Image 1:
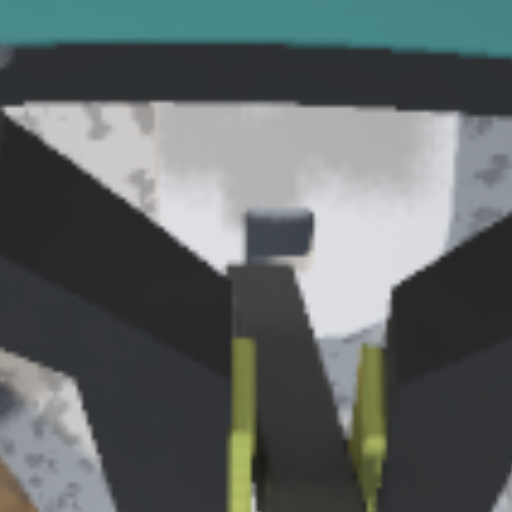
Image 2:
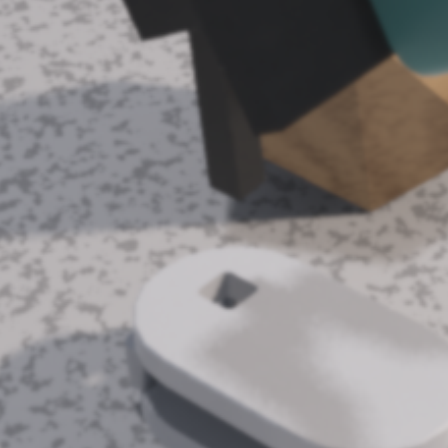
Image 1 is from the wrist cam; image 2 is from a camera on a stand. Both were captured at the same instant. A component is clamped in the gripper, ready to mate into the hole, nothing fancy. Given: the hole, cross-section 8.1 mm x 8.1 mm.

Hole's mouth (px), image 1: (279, 239)
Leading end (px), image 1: (258, 293)
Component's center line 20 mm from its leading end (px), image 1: (276, 369)
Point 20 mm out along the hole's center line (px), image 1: (282, 297)
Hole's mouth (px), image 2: (228, 290)
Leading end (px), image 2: (237, 182)
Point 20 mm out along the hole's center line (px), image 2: (222, 196)
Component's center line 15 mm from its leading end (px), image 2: (228, 109)
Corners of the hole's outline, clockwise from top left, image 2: (194, 292), (226, 269), (261, 288), (229, 311)
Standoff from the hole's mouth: 21.8 mm
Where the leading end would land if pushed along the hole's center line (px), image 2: (242, 285)
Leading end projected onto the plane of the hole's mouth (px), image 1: (257, 230)
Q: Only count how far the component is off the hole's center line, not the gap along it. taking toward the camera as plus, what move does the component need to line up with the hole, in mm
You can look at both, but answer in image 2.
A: +1.1 mm
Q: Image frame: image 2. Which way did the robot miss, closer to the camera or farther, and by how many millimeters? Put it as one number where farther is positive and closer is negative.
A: +1.1 mm
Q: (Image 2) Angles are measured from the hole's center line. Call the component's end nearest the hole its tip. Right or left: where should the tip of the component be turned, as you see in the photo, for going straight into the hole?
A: left
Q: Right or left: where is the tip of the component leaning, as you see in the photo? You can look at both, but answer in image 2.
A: right
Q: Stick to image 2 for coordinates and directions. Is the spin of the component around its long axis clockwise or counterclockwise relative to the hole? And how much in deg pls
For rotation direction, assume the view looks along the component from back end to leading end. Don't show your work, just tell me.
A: 0.0°
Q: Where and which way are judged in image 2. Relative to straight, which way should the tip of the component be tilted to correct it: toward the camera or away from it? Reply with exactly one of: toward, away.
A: toward
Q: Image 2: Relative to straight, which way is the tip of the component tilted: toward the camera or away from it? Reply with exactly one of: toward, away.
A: away
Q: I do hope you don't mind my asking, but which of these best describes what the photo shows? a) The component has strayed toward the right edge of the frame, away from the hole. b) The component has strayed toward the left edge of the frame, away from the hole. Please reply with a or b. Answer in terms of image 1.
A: b
